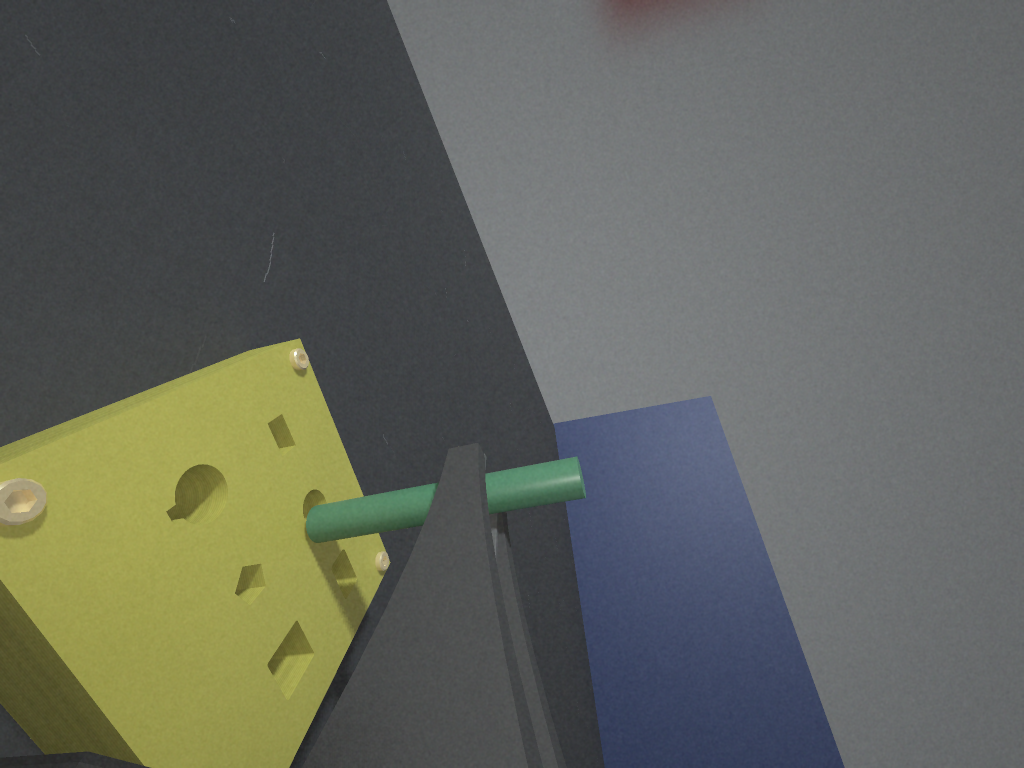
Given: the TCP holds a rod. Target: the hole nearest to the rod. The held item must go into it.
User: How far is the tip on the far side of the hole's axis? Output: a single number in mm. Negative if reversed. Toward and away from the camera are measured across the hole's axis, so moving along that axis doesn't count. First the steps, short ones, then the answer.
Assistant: Tip at (318, 523), hole at (315, 508)
Gap along the axis ≈ 1.4 mm
Pushed straight in, it lands at (314, 524)
Its miss has a component of 1.7 px toward the camera
Scale that way ≈ 2.25 px/mm
Offset = 1.7 / 2.25 = 0.8 mm
=> -0.8
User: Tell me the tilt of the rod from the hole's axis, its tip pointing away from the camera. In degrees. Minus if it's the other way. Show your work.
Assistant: Tip at (318, 523)
50 mm back along its center line: (483, 494)
If it were straight, that would be at (485, 499)
The difference has a component of 1.2 px toward the camera
At about 1.01 px/mm, that's 1.2 / 1.01 = 1.2 mm
Its tail end leans asin(1.2 / 50) = 1° that way, so its tip points away from the camera
=> 1
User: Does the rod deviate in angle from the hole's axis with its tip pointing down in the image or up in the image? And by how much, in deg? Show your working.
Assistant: Tip at (318, 523)
50 mm back along its center line: (483, 494)
If it were straight, that would be at (485, 499)
The difference has a component of 4.7 px up in the image
At about 3.87 px/mm, that's 4.7 / 3.87 = 1.2 mm
Its tail end leans asin(1.2 / 50) = 1° that way, so its tip points down in the image
=> down, 1°
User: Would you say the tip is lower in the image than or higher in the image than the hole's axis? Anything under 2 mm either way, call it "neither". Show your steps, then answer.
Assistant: Tip at (318, 523), hole at (315, 508)
Gap along the axis ≈ 1.4 mm
Pushed straight in, it lands at (314, 524)
Its miss has a component of 15.8 px down in the image
Scale that way ≈ 3.56 px/mm
Offset = 15.8 / 3.56 = 4.4 mm
=> lower
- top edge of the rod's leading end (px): (317, 505)
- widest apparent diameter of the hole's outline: 38 px
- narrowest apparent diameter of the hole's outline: 24 px
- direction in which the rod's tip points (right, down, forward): [-0.96, 0.22, 0.19]
